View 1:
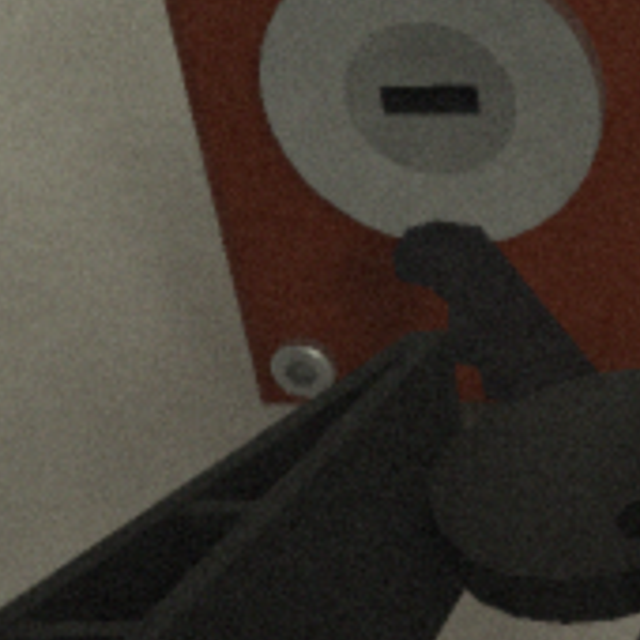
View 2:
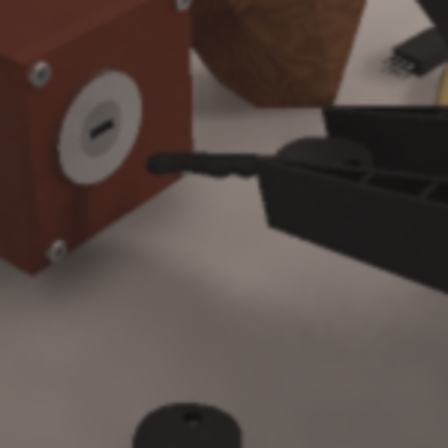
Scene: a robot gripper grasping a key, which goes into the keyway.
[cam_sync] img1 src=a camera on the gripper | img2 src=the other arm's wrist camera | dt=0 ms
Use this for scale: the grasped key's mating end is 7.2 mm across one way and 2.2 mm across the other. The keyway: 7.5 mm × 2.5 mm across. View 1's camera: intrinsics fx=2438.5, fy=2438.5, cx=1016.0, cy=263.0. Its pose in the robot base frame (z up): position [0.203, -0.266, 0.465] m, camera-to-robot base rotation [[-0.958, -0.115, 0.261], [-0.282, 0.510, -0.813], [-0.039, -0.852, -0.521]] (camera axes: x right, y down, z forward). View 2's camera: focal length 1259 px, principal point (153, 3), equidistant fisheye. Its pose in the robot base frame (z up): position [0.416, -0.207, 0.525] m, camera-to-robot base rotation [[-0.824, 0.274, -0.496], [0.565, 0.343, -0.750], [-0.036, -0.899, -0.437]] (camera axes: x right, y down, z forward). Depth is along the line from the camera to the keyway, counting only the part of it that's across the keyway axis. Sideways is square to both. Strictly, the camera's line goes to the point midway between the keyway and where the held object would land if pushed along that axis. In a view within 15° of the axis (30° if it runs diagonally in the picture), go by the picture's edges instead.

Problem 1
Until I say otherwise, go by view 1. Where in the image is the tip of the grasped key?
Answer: (423, 237)
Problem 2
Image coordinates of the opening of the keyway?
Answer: (430, 100)
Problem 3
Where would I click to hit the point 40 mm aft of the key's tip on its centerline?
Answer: (624, 504)
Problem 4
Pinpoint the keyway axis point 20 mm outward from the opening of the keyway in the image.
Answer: (357, 234)
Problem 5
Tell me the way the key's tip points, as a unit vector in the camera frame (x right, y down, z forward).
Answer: [-0.49, -0.41, 0.77]
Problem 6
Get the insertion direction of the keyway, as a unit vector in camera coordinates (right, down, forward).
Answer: [0.05, -0.52, 0.85]
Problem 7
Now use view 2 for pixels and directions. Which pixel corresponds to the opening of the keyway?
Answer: (101, 129)
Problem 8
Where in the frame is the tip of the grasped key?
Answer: (147, 163)
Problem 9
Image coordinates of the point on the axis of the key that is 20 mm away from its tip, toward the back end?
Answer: (238, 167)
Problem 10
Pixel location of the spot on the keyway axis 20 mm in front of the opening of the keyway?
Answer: (170, 160)
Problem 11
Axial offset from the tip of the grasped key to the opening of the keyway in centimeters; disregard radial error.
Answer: 1.2 cm
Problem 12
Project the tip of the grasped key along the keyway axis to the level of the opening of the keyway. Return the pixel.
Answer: (107, 145)
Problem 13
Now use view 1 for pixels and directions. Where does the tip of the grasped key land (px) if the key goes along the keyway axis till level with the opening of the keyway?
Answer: (461, 159)
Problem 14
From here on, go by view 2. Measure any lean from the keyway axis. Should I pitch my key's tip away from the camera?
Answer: Yes.
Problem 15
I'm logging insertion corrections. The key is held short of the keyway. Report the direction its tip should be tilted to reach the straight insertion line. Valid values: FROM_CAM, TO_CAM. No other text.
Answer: FROM_CAM
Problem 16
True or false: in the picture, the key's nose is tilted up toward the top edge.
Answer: False
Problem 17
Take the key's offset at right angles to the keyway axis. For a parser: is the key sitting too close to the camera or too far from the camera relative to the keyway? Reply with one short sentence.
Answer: It is too far from the camera.
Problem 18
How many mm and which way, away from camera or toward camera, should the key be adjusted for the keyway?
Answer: 5 mm toward the camera.
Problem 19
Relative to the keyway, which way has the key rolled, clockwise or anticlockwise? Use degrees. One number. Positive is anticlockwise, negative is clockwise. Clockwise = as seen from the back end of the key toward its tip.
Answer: 1
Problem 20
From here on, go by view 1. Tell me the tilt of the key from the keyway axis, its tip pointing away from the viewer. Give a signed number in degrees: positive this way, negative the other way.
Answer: 20
